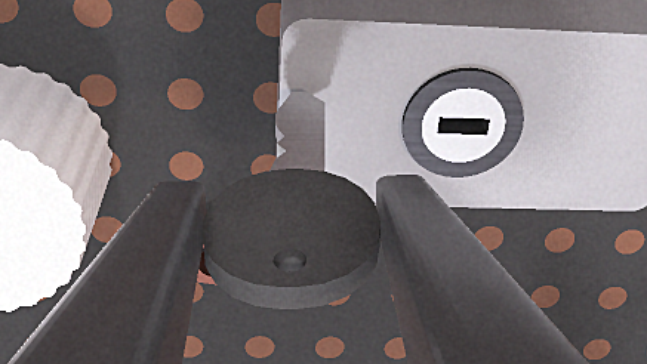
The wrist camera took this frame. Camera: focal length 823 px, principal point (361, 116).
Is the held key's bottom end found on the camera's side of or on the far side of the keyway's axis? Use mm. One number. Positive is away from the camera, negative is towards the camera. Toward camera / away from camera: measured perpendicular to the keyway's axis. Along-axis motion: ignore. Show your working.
Tip at (299, 98), keyway at (463, 126)
Gap along the axis ≈ 0.3 mm
Pushed straight in, it lands at (299, 98)
Its miss has a component of 63.1 px towards the camera
Scale that way ≈ 5.31 px/mm
Offset = 63.1 / 5.31 = 11.9 mm
=> -11.9
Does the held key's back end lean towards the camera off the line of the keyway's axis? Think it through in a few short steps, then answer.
Tip at (299, 98)
30 mm back along its center line: (292, 223)
If it were straight, that would be at (303, 206)
The difference has a component of 15.1 px away from the camera
At about 6.37 px/mm, that's 15.1 / 6.37 = 2.4 mm
Its back end leans asin(2.4 / 30) = 5° that way, so its tip points towards the camera
=> No
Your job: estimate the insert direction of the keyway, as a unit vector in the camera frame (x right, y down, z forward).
[-0.08, -0.48, 0.87]
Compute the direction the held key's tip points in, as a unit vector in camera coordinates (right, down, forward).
[-0.03, -0.56, 0.83]
